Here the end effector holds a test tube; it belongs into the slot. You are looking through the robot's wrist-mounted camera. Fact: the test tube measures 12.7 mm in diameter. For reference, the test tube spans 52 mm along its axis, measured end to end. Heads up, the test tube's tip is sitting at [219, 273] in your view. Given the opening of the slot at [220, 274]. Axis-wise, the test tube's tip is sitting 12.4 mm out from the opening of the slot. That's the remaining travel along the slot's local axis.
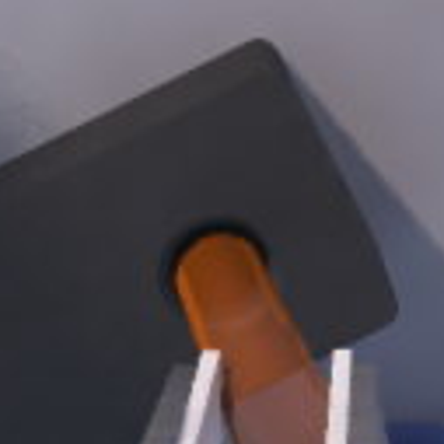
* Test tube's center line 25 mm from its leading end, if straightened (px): [221, 339]
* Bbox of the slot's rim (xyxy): [167, 224, 273, 323]
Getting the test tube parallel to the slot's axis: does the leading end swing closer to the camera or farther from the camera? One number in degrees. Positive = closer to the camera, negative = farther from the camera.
-1
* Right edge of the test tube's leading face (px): [257, 270]
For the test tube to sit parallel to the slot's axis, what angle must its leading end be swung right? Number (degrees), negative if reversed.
8
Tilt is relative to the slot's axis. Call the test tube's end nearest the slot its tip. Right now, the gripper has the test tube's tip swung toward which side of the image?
Left
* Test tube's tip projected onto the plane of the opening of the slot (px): [218, 246]
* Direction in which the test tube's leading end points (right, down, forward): [-0.27, -0.20, 0.94]
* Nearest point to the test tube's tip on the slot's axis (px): [221, 303]
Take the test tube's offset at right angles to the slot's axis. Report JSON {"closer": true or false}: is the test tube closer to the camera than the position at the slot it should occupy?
{"closer": true}
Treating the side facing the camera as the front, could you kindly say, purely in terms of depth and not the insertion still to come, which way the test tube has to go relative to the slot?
Toward the back
